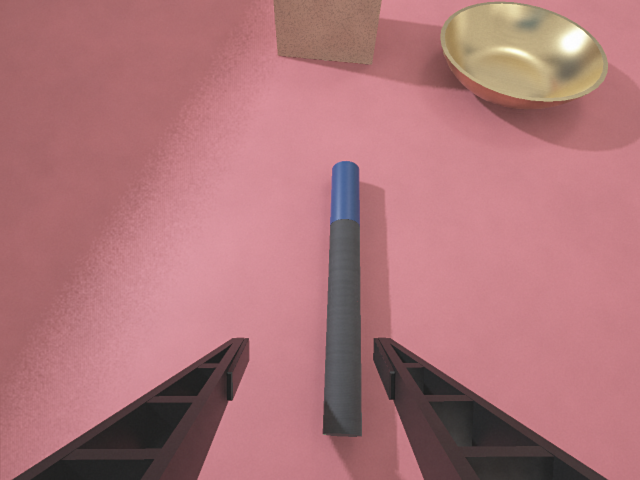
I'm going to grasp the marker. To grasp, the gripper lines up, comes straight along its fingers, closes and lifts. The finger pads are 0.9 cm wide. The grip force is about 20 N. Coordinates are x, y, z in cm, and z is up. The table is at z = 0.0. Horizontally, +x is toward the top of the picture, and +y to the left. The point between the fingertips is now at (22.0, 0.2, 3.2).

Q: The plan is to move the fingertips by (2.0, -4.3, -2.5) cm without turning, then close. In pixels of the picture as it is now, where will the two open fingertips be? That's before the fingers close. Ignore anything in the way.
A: (352, 320) and (453, 320)

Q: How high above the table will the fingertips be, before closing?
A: 0.8 cm

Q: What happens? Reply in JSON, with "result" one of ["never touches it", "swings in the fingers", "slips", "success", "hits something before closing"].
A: {"result": "hits something before closing"}

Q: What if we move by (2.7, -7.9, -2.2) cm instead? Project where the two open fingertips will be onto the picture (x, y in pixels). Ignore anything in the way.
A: (427, 304) and (527, 304)

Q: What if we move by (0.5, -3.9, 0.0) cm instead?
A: (348, 336) and (468, 336)

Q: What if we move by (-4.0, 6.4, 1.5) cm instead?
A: (14, 470) and (177, 469)

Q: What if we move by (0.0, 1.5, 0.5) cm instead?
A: (207, 345) and (334, 345)

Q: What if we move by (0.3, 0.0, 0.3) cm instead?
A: (249, 338) and (373, 338)

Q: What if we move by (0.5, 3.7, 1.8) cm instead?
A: (136, 319) and (273, 319)
